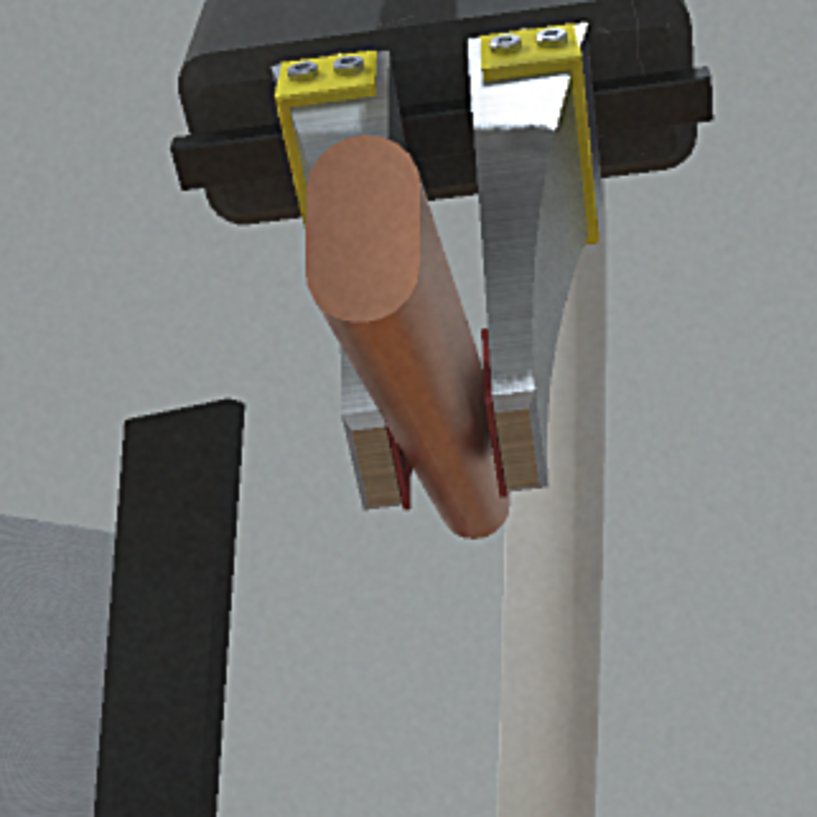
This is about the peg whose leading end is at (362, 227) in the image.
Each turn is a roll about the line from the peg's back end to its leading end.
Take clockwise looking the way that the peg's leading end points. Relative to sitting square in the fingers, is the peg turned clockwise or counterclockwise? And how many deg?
counterclockwise, 6°
